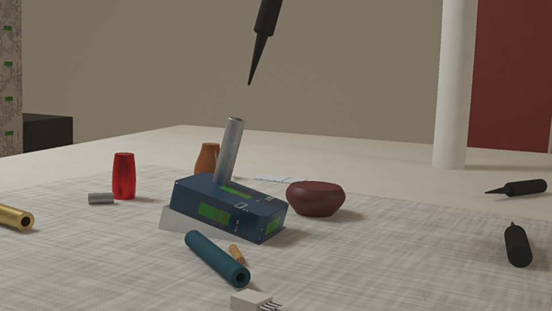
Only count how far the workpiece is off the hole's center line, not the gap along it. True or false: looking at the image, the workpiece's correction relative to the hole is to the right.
False

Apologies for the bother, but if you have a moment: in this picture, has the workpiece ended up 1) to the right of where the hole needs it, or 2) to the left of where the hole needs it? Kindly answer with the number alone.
1

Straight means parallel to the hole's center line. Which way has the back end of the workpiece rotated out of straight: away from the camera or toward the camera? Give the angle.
Away from the camera, 17°

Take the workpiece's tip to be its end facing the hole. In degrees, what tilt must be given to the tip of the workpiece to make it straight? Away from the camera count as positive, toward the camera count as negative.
+17°

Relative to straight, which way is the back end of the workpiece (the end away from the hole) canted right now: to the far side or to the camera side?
Far side
